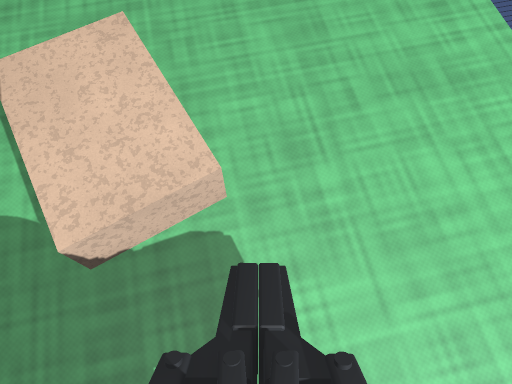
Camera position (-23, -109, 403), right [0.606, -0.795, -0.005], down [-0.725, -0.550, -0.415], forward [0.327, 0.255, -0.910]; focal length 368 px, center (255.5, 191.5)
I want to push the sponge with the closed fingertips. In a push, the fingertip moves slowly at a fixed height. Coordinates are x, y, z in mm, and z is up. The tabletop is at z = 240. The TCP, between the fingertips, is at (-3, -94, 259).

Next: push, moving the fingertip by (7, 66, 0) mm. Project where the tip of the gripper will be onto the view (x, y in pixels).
(147, 182)

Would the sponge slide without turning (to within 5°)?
Yes.

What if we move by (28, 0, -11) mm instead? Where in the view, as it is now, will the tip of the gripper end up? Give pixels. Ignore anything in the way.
(296, 242)

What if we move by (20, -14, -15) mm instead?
(313, 277)
